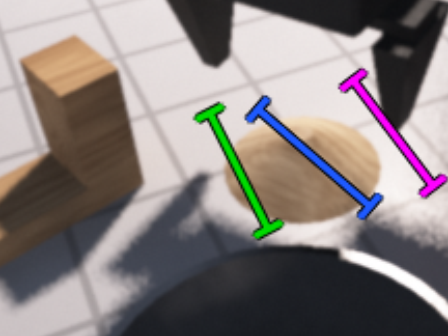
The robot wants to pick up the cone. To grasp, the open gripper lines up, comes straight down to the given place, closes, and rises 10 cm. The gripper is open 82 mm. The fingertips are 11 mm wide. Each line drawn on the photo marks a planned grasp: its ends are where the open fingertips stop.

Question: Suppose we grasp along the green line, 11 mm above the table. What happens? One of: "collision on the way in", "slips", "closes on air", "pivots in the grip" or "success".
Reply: closes on air
